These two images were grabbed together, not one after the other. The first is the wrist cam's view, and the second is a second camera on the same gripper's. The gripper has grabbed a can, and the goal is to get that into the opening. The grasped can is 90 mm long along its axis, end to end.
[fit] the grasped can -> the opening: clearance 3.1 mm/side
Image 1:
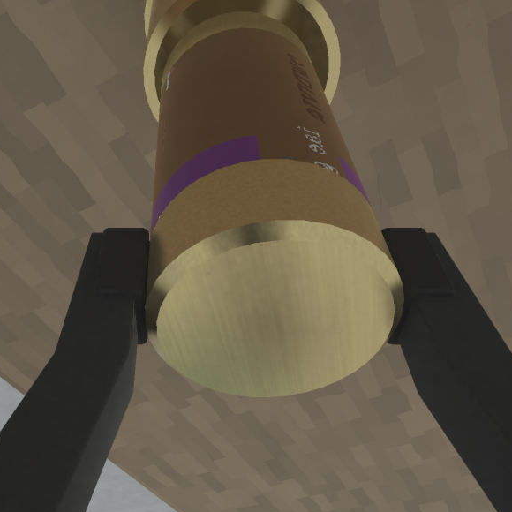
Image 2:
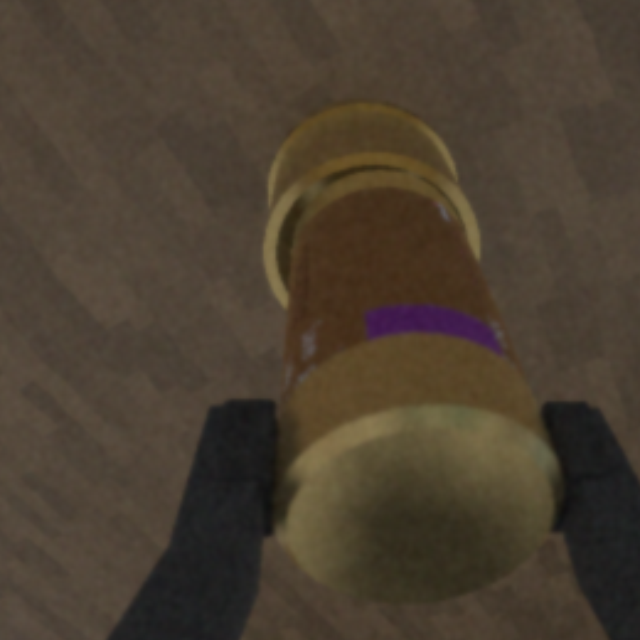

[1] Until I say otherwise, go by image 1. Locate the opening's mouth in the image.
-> (241, 78)
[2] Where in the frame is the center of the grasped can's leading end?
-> (236, 87)
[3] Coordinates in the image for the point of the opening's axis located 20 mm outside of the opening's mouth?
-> (247, 112)
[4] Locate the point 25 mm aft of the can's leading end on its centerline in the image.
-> (243, 131)
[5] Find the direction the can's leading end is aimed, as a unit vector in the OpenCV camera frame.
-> [0.00, -0.68, 0.74]
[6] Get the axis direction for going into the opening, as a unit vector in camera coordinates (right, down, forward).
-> [0.00, -0.68, 0.74]
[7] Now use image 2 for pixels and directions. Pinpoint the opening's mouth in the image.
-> (372, 255)
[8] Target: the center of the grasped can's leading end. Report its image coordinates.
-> (378, 247)
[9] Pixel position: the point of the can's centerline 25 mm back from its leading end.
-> (386, 296)
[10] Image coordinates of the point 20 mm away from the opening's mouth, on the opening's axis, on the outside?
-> (378, 294)
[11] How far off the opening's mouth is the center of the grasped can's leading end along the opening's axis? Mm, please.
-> 0.2 mm
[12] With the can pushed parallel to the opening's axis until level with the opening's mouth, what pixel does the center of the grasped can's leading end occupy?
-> (378, 246)
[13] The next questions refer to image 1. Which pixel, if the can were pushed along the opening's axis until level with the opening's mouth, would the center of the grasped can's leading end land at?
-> (236, 87)
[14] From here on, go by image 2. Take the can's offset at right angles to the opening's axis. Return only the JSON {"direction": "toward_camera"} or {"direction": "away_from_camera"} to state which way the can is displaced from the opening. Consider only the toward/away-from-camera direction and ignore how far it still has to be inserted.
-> {"direction": "toward_camera"}
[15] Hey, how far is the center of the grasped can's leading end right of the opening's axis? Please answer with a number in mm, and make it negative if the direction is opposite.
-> 1.6
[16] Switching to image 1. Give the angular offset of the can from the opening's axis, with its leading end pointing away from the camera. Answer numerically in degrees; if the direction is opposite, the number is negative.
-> 0
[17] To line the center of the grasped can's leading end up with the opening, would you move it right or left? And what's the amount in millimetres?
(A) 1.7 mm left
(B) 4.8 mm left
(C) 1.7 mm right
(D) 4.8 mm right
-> C
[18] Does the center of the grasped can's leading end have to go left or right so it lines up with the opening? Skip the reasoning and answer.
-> Right
